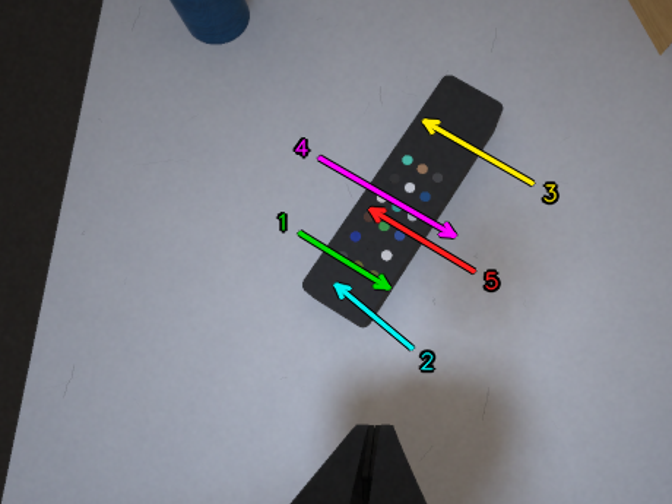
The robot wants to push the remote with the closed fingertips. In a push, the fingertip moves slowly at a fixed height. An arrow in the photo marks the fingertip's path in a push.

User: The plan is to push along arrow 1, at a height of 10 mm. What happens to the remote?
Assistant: It slides, and turns counterclockwise by about 30° (seen from above).
